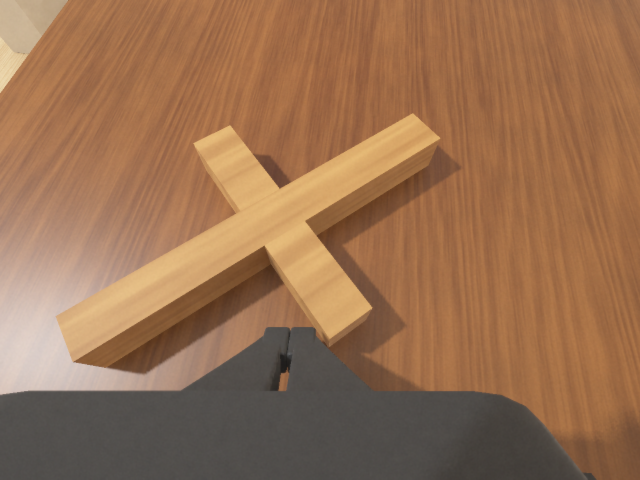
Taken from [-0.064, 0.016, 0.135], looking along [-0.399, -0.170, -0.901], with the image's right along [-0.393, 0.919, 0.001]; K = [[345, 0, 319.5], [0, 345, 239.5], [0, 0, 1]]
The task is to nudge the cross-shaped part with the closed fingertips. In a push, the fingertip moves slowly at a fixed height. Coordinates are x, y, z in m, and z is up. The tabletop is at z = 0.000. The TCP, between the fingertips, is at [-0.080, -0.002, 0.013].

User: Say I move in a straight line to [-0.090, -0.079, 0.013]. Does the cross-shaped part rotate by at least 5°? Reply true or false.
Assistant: true

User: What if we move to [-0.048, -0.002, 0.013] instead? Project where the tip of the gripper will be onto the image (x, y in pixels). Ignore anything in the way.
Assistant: [246, 433]

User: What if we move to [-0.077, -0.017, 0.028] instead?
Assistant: [238, 317]
